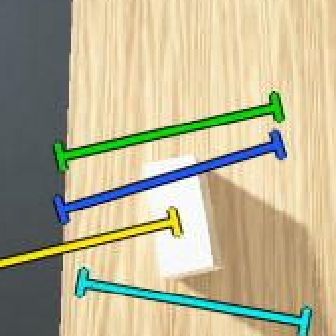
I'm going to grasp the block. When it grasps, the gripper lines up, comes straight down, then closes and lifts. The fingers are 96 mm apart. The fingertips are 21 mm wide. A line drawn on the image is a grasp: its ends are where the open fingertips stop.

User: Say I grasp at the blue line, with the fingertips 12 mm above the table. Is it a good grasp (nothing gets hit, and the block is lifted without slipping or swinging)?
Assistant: Yes
